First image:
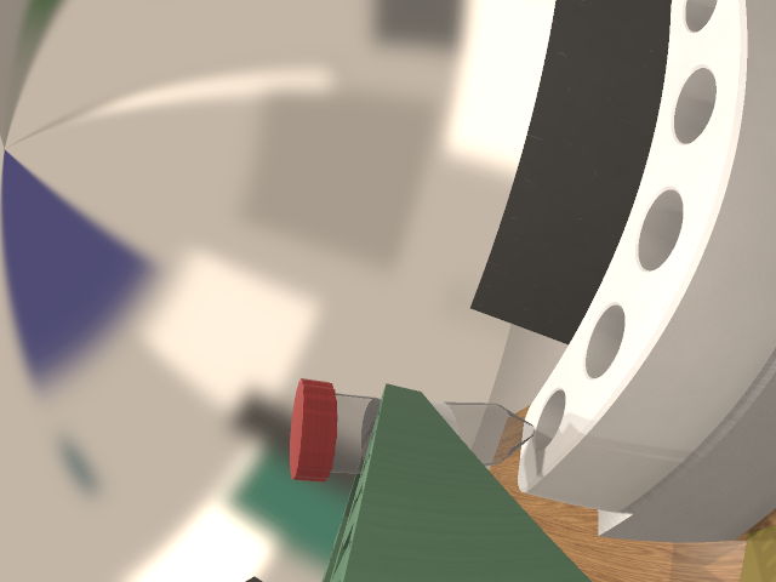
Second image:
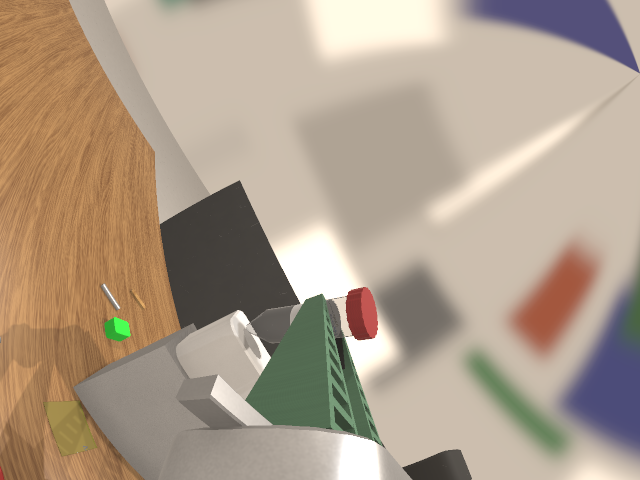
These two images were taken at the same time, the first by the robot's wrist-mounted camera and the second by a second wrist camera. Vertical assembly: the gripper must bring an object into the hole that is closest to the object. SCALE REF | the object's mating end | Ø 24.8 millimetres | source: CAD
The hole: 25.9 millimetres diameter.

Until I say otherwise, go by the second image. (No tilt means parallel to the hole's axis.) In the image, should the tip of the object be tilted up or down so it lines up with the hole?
down
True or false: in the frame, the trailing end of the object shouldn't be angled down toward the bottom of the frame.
True
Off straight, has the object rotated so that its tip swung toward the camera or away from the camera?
Away from the camera
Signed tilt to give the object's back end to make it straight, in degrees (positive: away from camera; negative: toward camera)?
+30.9°
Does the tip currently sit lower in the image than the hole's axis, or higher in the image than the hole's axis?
Higher
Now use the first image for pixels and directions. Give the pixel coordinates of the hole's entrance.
[548, 419]
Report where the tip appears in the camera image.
[529, 430]
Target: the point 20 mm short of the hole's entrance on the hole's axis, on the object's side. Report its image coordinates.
[505, 404]
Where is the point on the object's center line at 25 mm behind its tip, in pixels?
[485, 434]
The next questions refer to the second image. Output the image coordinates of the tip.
[248, 328]
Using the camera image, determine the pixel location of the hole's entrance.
[253, 343]
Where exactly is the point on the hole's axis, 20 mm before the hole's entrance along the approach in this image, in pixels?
[275, 332]
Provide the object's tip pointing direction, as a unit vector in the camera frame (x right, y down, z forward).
[-0.88, 0.26, 0.40]
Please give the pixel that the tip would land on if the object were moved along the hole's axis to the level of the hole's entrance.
[245, 329]
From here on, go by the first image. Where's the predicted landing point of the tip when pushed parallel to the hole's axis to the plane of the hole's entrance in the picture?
[535, 432]
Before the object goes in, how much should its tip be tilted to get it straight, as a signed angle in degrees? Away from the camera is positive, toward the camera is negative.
-31.6°
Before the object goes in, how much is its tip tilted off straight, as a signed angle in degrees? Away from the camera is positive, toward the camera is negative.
+31.6°
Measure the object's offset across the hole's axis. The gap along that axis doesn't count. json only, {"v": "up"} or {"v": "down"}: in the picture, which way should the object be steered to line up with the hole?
{"v": "up"}
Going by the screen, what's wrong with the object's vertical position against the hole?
It's low
